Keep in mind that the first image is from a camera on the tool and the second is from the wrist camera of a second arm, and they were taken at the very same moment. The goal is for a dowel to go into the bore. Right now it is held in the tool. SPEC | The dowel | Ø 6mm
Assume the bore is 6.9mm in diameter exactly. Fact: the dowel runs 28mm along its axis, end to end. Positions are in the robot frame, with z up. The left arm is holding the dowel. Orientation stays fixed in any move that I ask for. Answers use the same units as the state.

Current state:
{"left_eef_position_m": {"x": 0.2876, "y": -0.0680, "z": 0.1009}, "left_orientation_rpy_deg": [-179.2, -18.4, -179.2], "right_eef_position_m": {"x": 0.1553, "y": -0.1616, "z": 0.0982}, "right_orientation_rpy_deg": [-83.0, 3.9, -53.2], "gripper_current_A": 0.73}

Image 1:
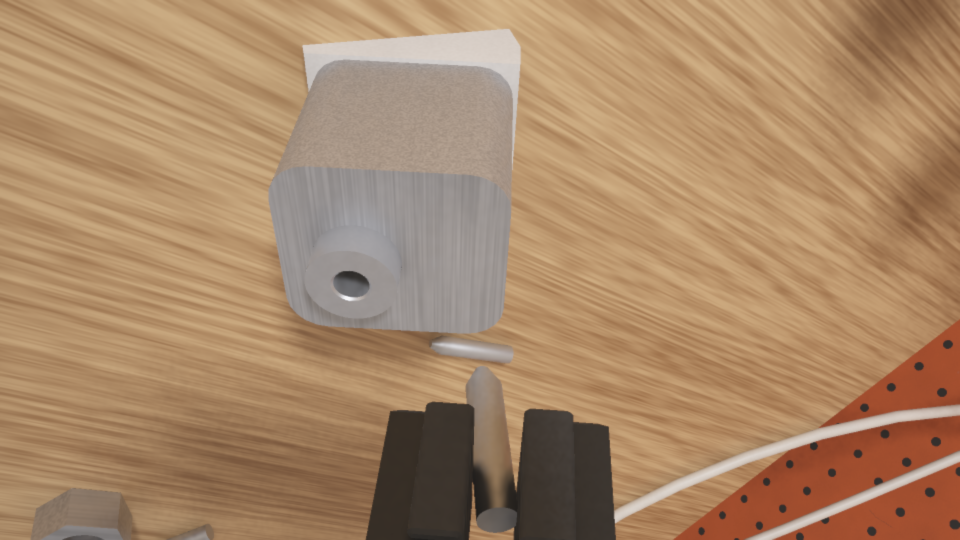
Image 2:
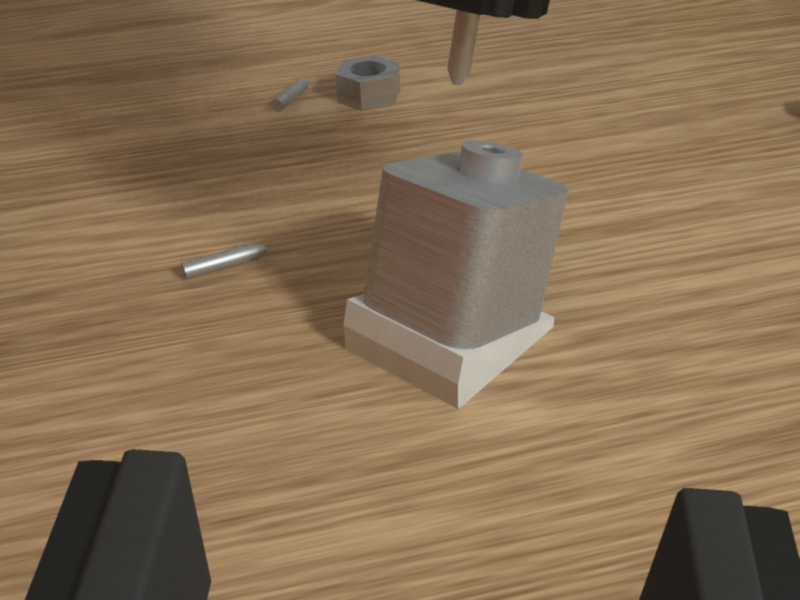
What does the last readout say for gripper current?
0.73 A
